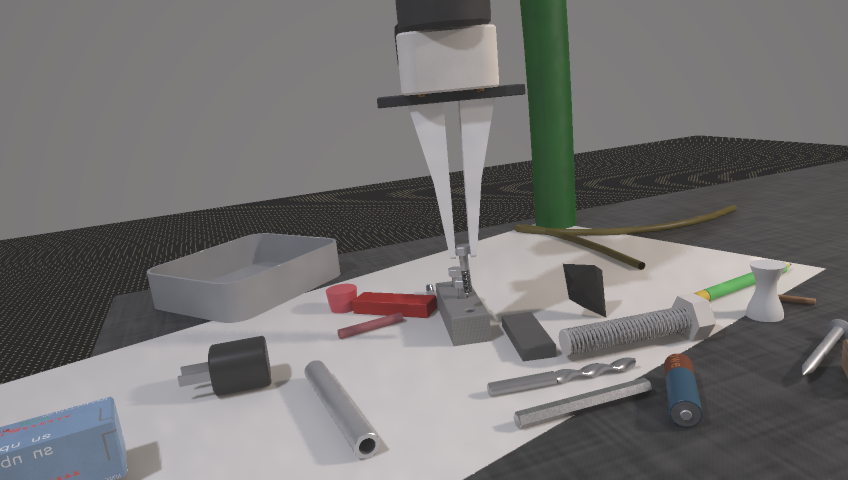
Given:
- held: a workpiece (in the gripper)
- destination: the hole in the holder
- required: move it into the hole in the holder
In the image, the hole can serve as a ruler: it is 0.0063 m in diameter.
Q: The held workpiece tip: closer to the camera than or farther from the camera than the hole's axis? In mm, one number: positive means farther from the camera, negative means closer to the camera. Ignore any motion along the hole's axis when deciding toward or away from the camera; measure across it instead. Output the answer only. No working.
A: 2.3
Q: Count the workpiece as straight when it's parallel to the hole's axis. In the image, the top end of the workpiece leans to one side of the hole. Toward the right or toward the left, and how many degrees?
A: Toward the left, 3°
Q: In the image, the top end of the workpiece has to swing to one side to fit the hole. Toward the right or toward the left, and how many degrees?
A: Toward the right, 3°
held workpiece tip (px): (468, 292)
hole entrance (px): (469, 310)
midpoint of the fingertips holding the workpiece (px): (463, 256)
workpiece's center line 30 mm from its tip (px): (462, 248)
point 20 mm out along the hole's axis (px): (467, 281)
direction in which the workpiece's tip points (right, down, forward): [0.14, 0.95, 0.27]
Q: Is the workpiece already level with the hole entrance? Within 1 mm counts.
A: no
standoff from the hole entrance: 11.7 mm
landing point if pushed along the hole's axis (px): (469, 308)
